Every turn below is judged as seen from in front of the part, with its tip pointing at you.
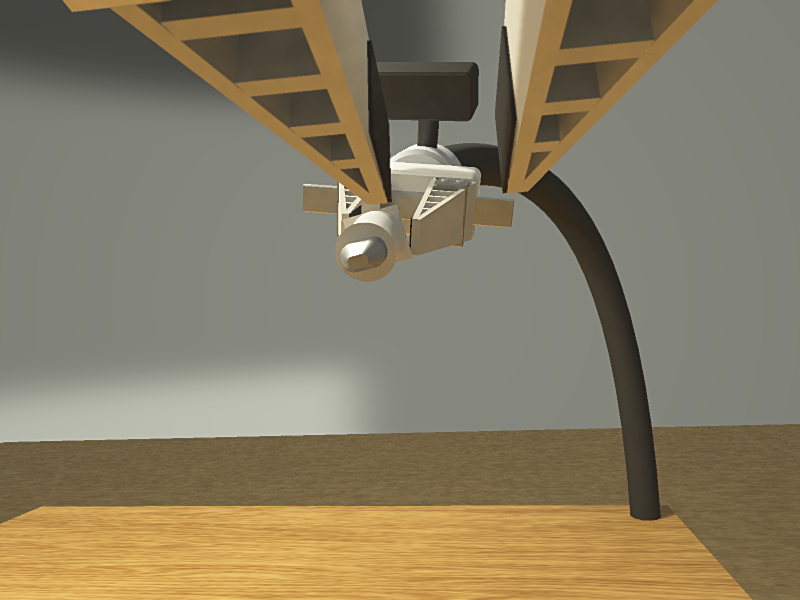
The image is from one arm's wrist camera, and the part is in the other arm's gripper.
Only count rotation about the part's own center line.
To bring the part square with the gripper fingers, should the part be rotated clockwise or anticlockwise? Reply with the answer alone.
clockwise

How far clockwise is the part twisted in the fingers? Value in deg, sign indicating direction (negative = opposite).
-20
